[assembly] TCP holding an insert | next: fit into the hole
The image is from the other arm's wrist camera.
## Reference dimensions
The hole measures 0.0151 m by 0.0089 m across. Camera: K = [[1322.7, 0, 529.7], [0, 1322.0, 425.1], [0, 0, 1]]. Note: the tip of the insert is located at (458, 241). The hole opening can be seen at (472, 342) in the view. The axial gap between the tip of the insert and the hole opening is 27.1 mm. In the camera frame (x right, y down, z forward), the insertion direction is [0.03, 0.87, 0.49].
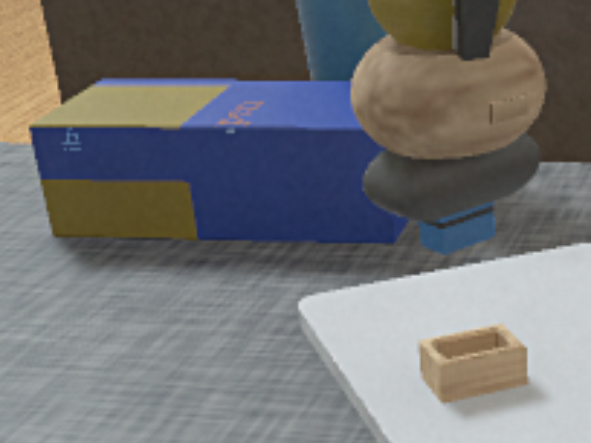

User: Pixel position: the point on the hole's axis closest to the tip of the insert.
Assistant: (464, 222)
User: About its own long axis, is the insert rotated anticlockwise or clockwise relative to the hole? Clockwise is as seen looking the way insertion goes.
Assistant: Anticlockwise
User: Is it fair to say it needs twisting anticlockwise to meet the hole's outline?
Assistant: No
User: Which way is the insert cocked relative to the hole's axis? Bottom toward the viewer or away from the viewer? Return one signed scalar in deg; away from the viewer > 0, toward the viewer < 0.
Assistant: 0.0
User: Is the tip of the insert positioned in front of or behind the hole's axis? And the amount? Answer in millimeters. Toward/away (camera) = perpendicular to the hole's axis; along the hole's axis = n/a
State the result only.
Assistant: In front, 10.3 mm
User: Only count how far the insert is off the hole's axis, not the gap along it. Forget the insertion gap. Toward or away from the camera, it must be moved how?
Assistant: Away from the camera
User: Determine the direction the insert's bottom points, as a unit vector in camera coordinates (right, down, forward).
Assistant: [0.03, 0.87, 0.49]
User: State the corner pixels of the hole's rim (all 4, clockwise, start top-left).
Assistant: (431, 341), (497, 327), (512, 343), (445, 357)
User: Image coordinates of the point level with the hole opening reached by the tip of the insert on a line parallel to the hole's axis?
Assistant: (466, 364)
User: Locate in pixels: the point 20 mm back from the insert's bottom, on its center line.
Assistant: (452, 142)
